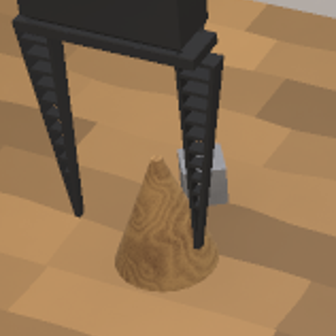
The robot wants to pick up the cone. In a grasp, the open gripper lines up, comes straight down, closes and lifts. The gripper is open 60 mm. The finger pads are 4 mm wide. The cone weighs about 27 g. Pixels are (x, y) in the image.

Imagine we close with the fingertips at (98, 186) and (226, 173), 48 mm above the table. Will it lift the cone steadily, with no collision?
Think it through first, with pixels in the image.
Way in: clear.
The fingers overlap it by 13 mm from their tips.
Width at the pads: 14 mm
Once gripped, the pads press on it about 20° from head-on.
Weight: about 27 g
Center of mass: (164, 230), 1 mm horizontally from the middle of where it's gripped
The pads can hold that.
Answer: Yes.
